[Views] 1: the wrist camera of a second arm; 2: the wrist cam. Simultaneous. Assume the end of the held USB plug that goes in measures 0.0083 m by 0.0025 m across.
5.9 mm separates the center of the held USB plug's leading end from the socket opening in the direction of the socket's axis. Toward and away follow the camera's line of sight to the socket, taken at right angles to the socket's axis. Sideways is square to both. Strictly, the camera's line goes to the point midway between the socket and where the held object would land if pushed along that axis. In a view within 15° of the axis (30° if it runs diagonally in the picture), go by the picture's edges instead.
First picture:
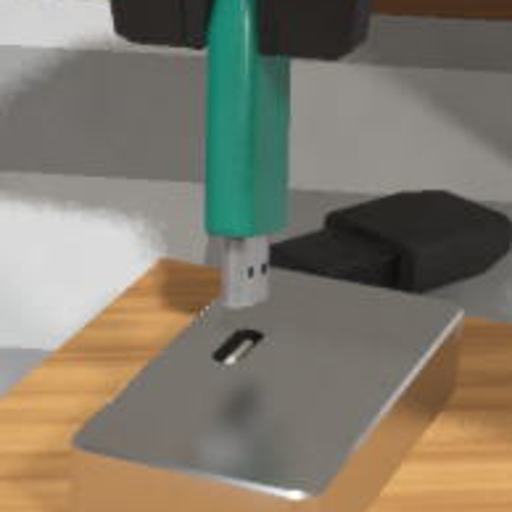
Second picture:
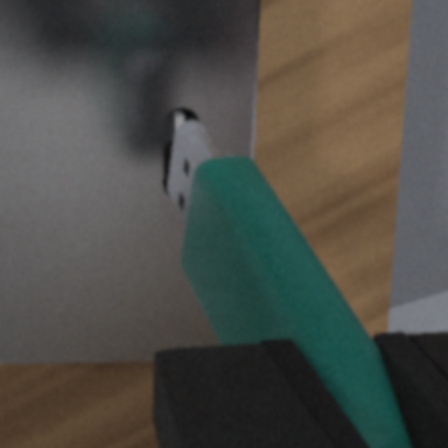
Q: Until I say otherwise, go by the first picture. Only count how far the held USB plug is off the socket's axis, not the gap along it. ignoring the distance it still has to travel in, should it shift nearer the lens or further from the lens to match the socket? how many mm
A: further from the lens, 3 mm
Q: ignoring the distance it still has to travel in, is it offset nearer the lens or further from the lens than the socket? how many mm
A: nearer the lens, 3 mm
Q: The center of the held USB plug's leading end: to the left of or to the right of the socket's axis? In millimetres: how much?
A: 0 mm
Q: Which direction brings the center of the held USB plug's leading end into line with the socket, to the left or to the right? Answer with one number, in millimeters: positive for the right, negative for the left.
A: 0
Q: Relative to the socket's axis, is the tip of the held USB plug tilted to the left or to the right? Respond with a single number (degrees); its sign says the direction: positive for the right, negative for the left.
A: +2
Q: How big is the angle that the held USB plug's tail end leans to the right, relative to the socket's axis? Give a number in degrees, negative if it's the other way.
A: -2
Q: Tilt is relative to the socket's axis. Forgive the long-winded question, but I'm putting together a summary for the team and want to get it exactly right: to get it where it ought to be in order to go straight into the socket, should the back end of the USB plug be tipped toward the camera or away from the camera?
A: Toward
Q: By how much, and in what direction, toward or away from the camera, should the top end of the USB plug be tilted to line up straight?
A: 17° toward the camera
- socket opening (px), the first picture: (238, 345)
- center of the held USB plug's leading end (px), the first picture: (244, 302)
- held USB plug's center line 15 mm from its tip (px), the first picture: (247, 150)
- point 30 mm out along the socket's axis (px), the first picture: (253, 60)
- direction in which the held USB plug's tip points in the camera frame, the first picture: [-0.01, 0.98, 0.19]
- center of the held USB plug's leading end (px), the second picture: (183, 157)
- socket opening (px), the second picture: (180, 153)
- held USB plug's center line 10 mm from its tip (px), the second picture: (230, 238)
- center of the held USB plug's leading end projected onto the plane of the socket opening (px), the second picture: (167, 131)
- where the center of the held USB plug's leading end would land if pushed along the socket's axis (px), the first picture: (242, 356)
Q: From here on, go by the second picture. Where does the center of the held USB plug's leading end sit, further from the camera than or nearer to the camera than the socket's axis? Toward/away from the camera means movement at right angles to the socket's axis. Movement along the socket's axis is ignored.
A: nearer
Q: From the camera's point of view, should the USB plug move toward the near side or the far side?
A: Toward the far side.
